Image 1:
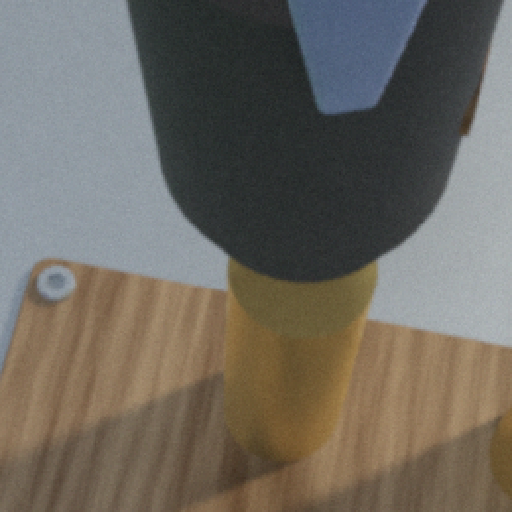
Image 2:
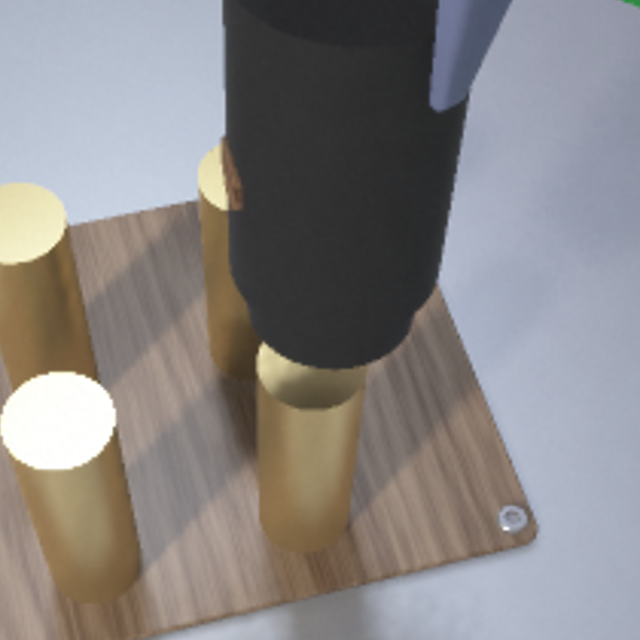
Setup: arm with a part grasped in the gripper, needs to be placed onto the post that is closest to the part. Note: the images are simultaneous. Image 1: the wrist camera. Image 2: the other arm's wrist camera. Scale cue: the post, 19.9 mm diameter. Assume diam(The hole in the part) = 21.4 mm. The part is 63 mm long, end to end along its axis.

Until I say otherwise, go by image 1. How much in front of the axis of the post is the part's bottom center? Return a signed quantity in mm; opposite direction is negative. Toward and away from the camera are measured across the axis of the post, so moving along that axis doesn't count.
-3
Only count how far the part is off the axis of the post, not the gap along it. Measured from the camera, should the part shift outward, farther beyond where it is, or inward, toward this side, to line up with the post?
Inward
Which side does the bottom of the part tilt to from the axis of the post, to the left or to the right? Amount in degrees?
2° right
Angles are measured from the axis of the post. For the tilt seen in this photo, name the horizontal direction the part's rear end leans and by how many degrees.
Left, 2°
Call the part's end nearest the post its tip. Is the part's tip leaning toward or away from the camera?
It's leaning away from the camera.
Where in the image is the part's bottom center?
(304, 173)
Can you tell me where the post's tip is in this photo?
(303, 268)
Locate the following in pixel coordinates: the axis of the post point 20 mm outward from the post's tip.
(314, 199)
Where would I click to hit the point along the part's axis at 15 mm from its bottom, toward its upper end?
(307, 118)
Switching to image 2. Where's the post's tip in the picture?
(312, 363)
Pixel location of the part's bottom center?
(330, 305)
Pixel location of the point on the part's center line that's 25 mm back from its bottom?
(339, 192)
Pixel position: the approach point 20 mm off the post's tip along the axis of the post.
(316, 295)
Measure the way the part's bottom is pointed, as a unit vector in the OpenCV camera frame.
[-0.01, 0.56, 0.83]
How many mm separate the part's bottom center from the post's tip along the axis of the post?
20 mm
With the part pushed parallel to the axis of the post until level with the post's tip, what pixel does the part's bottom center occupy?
(325, 374)
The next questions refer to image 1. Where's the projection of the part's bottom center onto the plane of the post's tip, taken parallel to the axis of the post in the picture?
(294, 246)
